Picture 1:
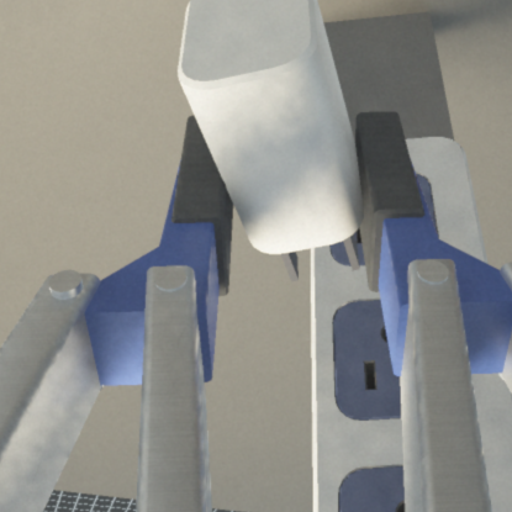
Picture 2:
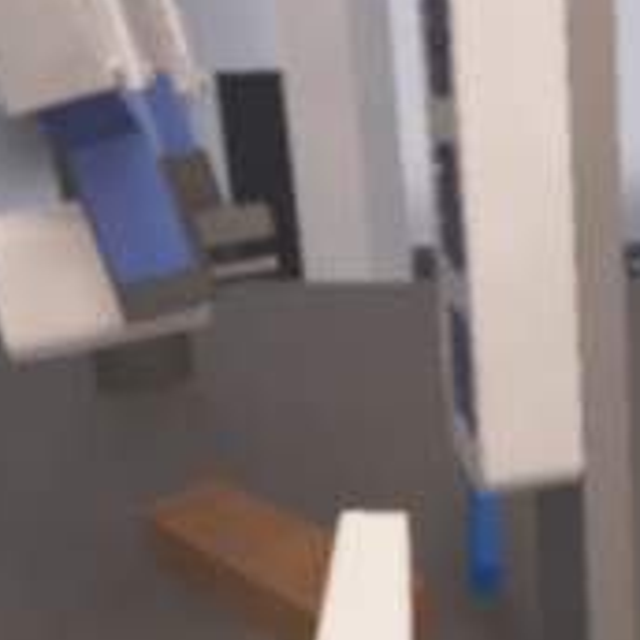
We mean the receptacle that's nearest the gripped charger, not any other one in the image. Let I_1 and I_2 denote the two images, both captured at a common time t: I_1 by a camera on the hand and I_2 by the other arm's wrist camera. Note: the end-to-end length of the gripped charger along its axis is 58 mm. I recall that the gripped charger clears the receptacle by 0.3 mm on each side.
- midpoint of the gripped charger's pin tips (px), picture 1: (323,245)
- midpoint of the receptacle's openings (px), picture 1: (394,354)
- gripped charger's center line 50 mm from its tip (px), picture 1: (259,58)
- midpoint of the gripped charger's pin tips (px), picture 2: (272,239)
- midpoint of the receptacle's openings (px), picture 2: (449,205)
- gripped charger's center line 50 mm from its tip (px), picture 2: (41,282)
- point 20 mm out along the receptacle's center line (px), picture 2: (371,213)
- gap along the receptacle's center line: 44.5 mm
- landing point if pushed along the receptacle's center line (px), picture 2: (460,220)
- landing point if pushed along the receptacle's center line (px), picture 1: (342,350)
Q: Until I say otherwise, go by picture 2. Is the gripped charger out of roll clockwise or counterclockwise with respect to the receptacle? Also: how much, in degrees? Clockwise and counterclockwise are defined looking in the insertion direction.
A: counterclockwise, 3 deg
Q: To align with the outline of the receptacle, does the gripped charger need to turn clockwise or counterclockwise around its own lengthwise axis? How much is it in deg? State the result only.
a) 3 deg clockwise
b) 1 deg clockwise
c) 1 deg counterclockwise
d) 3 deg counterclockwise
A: a
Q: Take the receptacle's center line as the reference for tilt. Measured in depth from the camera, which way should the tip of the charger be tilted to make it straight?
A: Toward the camera
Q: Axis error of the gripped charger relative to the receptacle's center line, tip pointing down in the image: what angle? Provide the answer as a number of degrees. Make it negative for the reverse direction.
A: -5
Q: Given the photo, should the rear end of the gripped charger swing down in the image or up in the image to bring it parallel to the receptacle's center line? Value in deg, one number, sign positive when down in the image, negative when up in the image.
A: -5
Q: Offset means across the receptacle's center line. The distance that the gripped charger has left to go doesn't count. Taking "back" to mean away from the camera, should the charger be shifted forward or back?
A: back
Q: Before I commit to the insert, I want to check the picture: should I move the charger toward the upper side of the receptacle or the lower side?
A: Move it toward the upper side in the picture.
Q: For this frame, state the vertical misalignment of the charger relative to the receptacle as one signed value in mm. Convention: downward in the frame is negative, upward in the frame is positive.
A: -3.9 mm
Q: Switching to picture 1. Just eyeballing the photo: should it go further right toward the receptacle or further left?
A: It should go further right.
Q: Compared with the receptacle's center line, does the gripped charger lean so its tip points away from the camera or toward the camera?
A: toward
